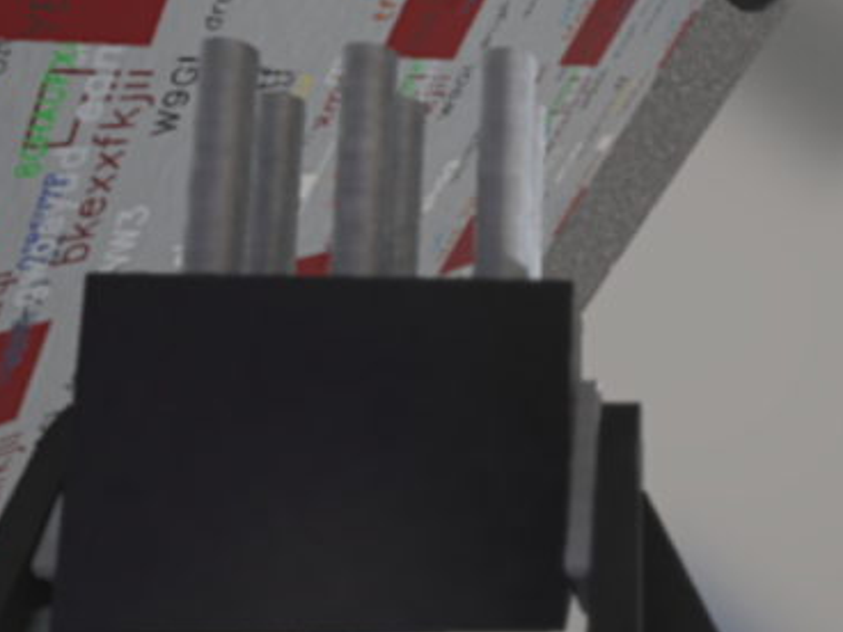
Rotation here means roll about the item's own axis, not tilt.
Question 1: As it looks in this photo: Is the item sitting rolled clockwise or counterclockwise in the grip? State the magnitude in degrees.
clockwise, 4.1 deg
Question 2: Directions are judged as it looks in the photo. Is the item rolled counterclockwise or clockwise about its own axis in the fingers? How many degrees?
clockwise, 4.1 deg
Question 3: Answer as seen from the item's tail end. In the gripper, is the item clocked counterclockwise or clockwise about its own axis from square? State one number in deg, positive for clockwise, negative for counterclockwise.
4.1
